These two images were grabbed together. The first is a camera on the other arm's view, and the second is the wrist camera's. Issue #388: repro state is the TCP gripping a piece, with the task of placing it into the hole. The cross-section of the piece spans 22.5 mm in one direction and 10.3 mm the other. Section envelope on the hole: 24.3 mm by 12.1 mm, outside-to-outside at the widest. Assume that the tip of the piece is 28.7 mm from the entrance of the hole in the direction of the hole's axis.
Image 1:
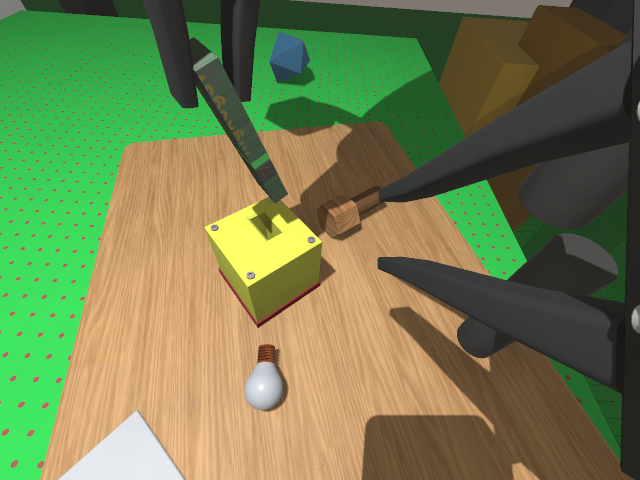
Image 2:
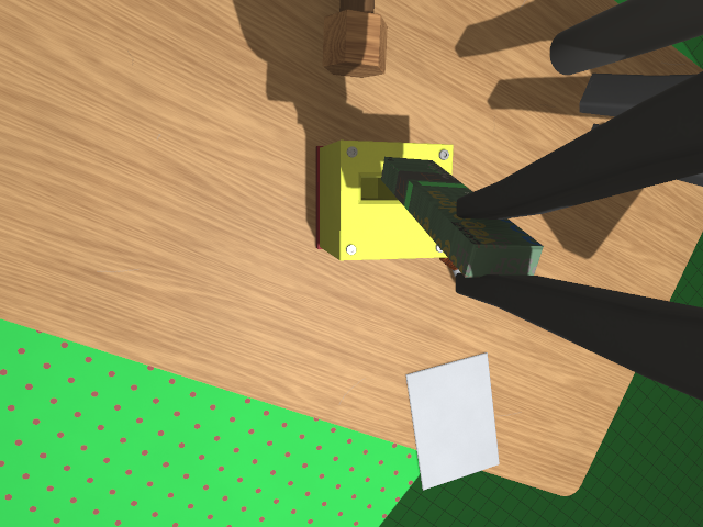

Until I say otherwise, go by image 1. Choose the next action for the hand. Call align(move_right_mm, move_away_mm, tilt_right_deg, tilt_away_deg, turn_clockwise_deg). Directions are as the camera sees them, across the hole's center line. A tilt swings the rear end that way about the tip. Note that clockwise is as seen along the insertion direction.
align(-7.7, -4.0, 17, 8, -2)
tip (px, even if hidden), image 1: [273, 189]
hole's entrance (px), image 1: [265, 224]
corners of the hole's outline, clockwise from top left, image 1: [249, 217], [263, 210], [282, 230], [267, 238]
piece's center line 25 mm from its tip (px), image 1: [258, 163]
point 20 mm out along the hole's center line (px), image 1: [262, 204]
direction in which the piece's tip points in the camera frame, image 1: [0.21, 0.45, 0.87]
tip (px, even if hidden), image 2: [406, 169]
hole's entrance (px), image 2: [385, 188]
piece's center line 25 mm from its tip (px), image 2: [425, 187]
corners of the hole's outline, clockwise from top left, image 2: [362, 175], [408, 176], [407, 200], [361, 200]
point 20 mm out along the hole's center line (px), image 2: [398, 188]
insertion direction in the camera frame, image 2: [-0.27, -0.16, 0.95]
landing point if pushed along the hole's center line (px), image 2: [385, 171]
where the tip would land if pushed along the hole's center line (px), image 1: [275, 219]
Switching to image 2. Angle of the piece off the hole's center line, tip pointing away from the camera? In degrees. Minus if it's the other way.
2
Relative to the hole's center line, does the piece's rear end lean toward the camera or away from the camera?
toward
